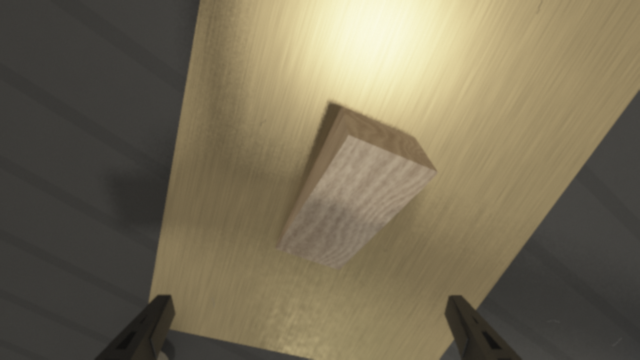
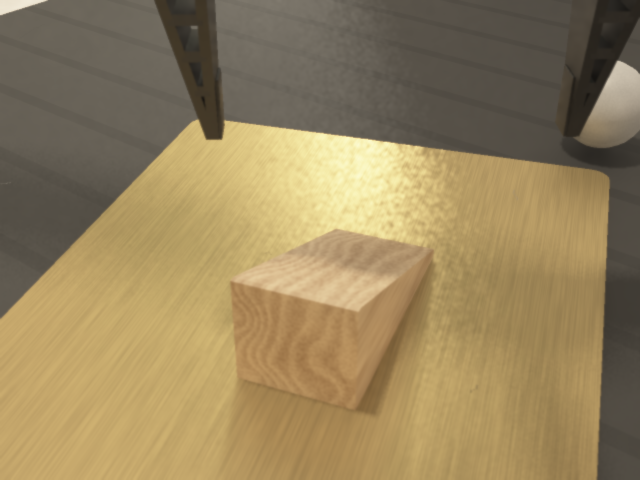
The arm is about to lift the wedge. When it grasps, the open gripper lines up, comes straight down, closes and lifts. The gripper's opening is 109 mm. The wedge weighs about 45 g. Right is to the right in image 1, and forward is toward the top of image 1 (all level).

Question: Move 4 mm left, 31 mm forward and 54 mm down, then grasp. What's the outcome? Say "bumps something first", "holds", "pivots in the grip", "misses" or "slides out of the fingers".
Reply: holds

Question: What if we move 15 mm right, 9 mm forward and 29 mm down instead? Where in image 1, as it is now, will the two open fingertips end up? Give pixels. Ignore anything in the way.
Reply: (225, 241) and (462, 242)

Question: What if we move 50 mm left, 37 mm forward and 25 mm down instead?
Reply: (56, 192) and (321, 195)

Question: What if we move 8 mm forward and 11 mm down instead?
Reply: (179, 268) and (440, 269)

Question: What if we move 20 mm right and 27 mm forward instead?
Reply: (216, 249) and (512, 251)
